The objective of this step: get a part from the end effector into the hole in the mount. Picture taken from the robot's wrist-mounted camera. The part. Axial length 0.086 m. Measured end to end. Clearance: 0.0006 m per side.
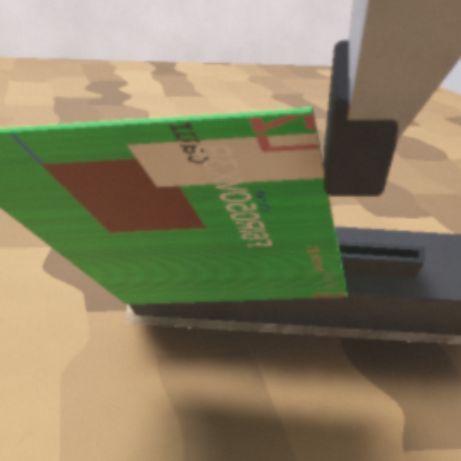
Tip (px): (234, 299)
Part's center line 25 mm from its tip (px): (210, 267)
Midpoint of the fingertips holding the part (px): (134, 170)
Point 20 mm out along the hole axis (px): (313, 216)
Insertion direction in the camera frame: [-0.02, 0.16, 0.99]
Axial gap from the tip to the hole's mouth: 4.3 mm
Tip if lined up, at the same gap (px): (309, 241)
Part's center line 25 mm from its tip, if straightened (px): (229, 266)
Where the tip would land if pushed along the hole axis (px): (235, 303)
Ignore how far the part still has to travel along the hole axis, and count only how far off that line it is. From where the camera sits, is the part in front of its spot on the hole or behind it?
in front
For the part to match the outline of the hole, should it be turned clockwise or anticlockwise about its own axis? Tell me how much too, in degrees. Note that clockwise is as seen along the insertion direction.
3° clockwise
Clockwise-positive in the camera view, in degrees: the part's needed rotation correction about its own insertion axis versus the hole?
3°
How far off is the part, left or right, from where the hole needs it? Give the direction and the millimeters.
17.9 mm left
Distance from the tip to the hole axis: 23.4 mm
